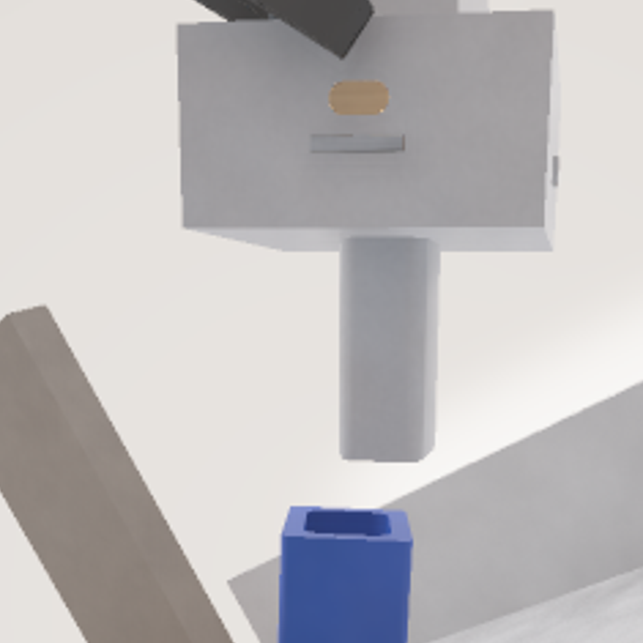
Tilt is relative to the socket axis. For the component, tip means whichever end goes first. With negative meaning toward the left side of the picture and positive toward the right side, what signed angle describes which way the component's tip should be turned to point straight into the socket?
-2.1°
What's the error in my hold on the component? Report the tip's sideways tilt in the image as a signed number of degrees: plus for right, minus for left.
2.1°
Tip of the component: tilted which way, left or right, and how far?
2.1° to the right
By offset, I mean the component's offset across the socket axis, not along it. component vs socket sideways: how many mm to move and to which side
4 mm, left
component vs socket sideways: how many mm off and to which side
4 mm, right
